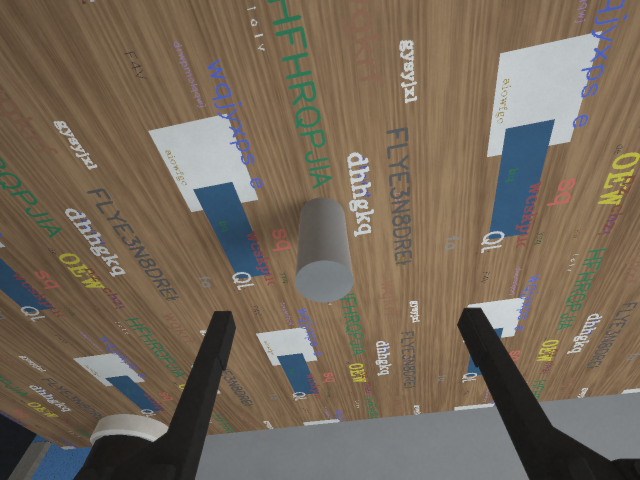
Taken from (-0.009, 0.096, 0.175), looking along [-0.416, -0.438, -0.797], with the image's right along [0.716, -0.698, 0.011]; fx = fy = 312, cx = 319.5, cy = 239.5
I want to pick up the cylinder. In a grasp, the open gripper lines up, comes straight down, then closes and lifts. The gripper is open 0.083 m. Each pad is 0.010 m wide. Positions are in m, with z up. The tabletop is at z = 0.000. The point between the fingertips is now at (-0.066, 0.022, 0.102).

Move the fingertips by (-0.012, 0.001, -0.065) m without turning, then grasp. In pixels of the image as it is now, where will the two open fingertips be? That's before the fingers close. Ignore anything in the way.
(244, 231) and (395, 229)

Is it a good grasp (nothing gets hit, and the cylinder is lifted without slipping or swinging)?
No

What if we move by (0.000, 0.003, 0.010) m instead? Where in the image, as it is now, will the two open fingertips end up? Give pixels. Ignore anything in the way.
(220, 338) and (466, 334)

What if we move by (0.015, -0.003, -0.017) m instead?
(272, 270) and (483, 267)

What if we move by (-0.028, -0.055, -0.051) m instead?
(297, 314) and (433, 312)

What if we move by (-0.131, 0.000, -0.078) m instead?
(149, 314) and (261, 313)
